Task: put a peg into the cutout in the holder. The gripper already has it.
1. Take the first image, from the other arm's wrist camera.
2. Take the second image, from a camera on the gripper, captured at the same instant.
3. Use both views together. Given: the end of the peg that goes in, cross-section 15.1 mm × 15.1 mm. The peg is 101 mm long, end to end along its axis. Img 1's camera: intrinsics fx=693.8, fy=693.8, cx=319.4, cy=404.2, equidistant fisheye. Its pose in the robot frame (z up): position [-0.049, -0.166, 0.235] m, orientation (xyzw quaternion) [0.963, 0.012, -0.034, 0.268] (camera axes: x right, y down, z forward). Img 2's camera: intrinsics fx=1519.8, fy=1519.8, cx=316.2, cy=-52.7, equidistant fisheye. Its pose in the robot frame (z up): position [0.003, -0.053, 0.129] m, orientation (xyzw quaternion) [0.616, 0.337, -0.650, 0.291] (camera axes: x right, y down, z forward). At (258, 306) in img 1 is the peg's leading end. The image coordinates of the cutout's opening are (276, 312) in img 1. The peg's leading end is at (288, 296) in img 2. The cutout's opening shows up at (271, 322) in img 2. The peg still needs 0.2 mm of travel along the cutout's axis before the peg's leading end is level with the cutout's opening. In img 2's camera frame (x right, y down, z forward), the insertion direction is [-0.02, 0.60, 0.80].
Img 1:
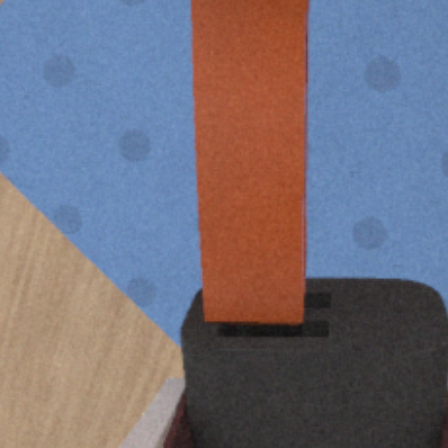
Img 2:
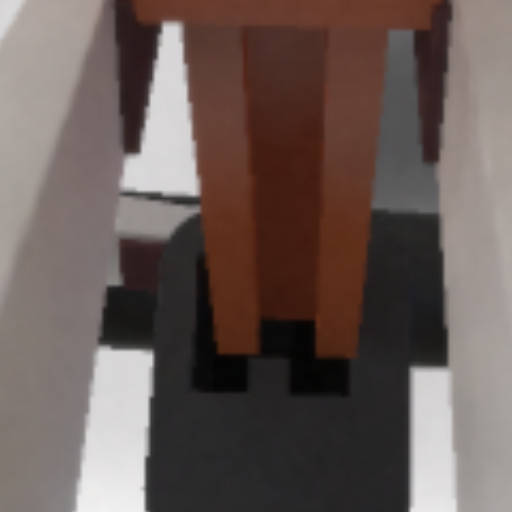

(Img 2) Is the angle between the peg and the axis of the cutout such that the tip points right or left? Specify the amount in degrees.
0 degrees
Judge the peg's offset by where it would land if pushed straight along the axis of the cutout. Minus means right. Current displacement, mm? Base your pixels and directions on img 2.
-2.0 mm
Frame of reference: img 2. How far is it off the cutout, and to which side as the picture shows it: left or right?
2.0 mm to the right
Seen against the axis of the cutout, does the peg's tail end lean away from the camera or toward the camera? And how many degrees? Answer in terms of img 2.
toward, 1 degree
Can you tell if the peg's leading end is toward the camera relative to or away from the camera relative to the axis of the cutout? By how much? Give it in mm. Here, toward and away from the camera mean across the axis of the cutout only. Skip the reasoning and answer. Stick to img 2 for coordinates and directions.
away, 3.1 mm
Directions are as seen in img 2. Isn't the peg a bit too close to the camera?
No
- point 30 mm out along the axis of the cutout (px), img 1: (272, 126)
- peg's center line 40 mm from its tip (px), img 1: (254, 57)
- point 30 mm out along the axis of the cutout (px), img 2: (268, 198)
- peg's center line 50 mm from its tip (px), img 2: (288, 59)
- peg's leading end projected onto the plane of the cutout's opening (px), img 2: (288, 297)
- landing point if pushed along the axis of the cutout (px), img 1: (258, 307)
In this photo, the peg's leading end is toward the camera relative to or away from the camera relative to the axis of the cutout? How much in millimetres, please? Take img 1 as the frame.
away, 2.1 mm
